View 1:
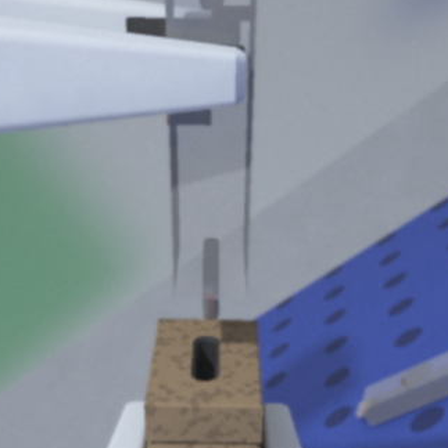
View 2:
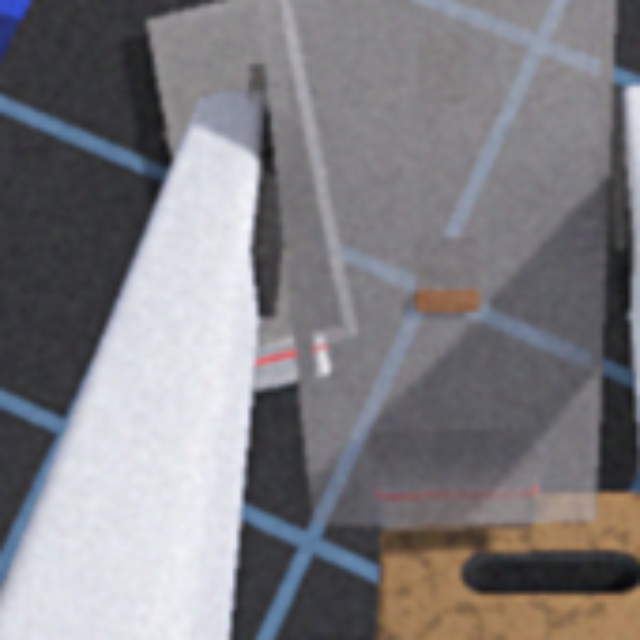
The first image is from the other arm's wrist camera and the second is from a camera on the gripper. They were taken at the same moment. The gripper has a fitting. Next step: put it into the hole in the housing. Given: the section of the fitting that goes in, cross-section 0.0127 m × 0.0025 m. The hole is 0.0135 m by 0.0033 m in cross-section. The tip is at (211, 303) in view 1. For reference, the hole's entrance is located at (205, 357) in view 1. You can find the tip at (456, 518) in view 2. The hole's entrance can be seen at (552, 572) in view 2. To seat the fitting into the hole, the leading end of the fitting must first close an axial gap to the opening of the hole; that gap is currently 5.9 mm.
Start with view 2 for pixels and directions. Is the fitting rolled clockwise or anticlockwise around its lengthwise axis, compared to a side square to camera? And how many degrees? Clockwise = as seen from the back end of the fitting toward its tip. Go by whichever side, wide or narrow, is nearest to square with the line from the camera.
Clockwise, 2 deg

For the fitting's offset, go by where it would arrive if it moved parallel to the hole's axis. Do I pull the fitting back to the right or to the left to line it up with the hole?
right

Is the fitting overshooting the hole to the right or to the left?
left

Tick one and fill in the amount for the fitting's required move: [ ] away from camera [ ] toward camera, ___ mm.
Toward camera, 0.7 mm

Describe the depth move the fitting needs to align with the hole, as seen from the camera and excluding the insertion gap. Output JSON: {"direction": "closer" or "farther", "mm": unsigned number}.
{"direction": "closer", "mm": 0.7}

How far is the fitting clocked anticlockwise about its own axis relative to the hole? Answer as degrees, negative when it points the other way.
1

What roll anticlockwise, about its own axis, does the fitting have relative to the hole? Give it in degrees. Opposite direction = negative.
1
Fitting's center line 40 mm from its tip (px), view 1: (211, 25)
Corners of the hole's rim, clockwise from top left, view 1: (197, 337), (216, 337), (215, 379), (194, 378)
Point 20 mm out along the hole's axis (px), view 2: (555, 398)
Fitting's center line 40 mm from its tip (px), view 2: (443, 114)
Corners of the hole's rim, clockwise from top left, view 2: (469, 556), (634, 556), (636, 588), (468, 589)
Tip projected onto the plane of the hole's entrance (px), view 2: (457, 566)
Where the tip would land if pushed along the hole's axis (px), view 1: (211, 335)
